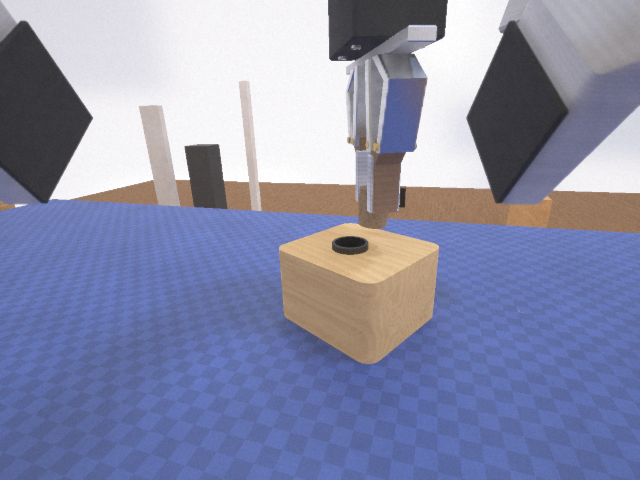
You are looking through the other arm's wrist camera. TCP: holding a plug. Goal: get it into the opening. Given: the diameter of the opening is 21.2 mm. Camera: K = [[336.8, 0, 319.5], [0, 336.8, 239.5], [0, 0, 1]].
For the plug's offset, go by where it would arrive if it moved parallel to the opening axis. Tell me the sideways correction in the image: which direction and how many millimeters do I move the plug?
Left, 14.7 mm

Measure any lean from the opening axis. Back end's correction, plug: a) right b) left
b

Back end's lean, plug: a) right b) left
a

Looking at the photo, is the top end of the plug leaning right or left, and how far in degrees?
Right, 6°
